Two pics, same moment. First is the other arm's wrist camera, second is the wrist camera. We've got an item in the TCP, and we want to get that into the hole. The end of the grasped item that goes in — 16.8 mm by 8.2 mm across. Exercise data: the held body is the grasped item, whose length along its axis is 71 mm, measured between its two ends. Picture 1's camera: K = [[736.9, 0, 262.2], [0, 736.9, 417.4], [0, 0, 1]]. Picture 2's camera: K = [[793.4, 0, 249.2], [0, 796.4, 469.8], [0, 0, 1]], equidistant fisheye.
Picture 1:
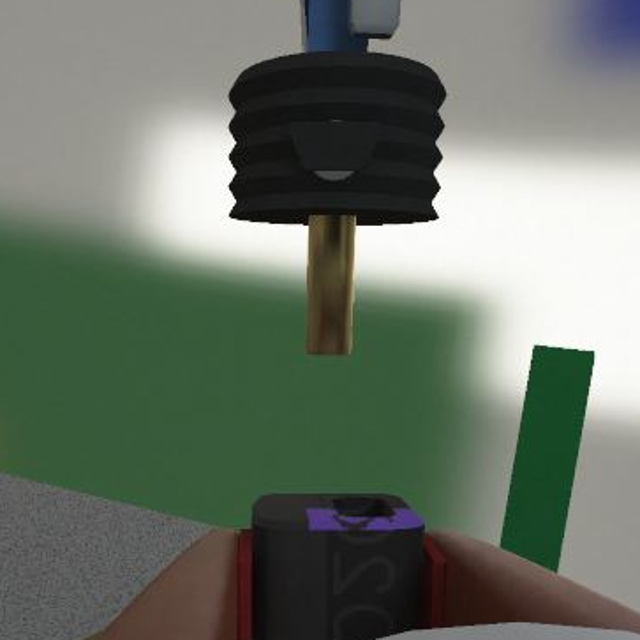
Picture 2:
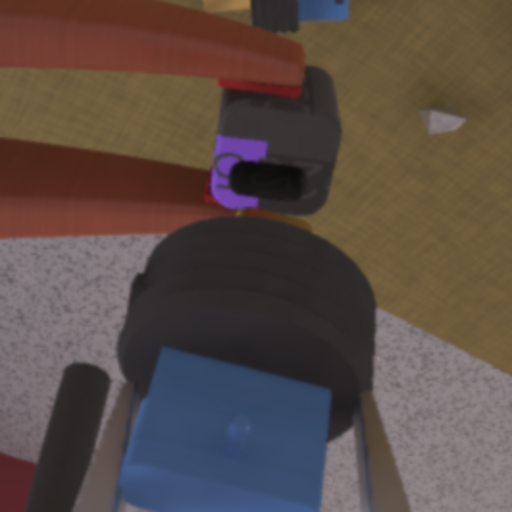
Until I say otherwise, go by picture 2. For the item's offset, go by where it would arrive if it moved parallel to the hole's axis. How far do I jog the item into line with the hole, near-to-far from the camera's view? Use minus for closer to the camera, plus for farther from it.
+7 mm
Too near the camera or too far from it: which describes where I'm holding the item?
Too near the camera.
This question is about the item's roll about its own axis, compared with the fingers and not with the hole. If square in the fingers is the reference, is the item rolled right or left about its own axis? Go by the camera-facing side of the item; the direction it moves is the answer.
Right
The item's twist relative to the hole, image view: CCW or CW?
CW
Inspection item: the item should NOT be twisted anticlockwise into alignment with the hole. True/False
False
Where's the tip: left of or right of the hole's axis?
Right
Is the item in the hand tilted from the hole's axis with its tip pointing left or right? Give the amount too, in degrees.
Right, 7.0 degrees
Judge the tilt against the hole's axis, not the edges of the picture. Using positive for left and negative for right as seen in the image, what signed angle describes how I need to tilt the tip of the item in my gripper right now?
7.0°
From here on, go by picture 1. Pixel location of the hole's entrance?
[362, 506]
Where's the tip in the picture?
[328, 350]
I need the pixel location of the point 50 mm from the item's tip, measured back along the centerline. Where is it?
[337, 60]
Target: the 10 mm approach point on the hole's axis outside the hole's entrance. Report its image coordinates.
[363, 454]
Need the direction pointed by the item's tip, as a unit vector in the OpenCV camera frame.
[-0.01, 0.98, 0.20]
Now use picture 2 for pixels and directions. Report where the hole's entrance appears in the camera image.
[267, 181]
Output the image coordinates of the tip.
[274, 228]
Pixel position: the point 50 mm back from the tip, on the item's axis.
[238, 403]
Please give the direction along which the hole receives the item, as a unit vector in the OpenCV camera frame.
[0.02, -0.79, 0.61]
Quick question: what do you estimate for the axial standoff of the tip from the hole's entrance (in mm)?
29 mm
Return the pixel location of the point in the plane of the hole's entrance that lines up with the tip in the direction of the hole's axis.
[273, 157]
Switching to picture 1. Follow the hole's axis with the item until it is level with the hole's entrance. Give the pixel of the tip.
[326, 506]
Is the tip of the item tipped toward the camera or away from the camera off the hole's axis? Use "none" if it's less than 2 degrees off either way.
Away
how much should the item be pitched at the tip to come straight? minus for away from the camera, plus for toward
+6.8°
